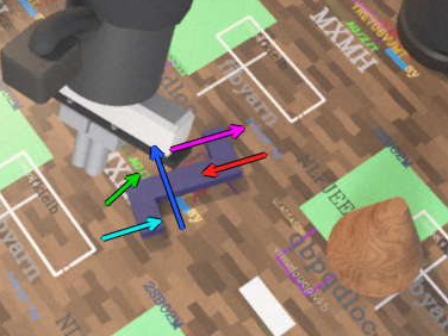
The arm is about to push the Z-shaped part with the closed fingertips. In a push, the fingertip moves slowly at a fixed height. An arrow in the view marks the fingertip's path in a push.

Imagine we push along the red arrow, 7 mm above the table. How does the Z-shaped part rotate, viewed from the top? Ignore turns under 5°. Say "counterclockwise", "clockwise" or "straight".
straight
